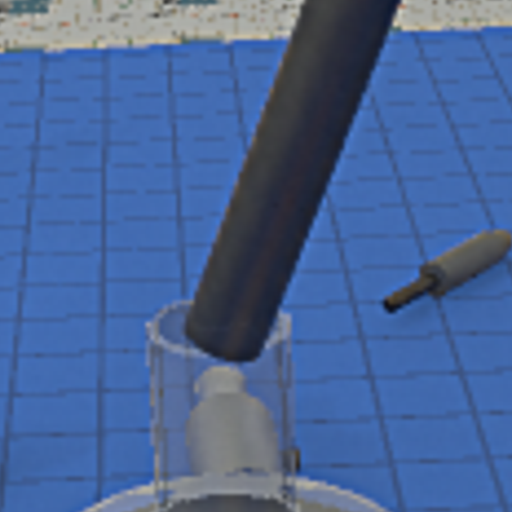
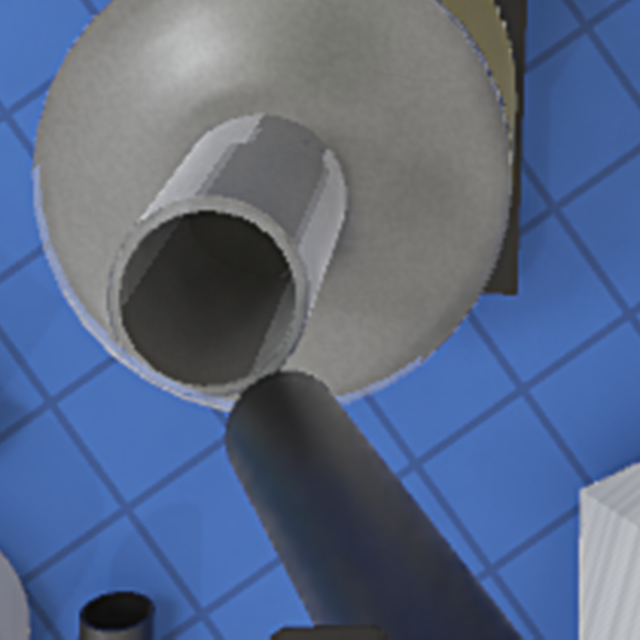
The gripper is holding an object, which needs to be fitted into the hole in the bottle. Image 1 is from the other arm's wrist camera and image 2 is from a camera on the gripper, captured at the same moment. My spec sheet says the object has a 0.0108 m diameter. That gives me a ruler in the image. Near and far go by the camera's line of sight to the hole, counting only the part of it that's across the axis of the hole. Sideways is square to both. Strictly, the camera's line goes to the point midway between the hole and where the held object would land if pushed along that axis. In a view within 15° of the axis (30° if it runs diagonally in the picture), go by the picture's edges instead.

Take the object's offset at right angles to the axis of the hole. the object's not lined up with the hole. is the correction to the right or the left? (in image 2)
to the left
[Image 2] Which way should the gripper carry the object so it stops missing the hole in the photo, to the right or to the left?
It should carry it to the left.
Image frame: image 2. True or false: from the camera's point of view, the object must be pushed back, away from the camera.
False
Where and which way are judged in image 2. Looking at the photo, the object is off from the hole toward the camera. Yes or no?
No
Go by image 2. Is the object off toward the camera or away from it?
away
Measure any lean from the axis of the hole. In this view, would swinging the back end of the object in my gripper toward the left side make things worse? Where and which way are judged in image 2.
No
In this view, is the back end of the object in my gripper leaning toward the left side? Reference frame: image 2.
No
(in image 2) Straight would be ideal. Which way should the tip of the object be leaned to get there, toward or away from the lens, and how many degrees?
Toward the lens, 14°
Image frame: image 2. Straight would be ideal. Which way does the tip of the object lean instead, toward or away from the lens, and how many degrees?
Away from the lens, 14°
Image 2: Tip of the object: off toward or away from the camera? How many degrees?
Away, 14°
